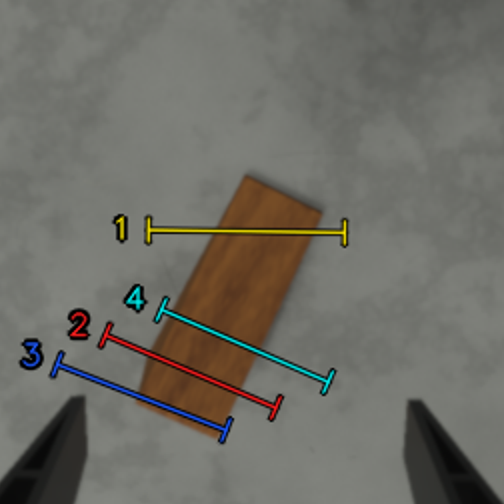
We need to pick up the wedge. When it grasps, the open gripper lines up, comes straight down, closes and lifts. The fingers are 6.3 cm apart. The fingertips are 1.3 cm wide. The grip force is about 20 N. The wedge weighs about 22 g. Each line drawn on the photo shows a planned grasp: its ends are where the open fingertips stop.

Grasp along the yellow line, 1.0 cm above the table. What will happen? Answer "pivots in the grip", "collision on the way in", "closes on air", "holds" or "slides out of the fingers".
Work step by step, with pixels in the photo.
Open fingertips: (148, 230) and (344, 232)
Way in: clear.
The fingers overlap it by 0.3 cm from their tips.
They meet a corner or a slope.
That's too steep for friction to hold.
Answer: slides out of the fingers
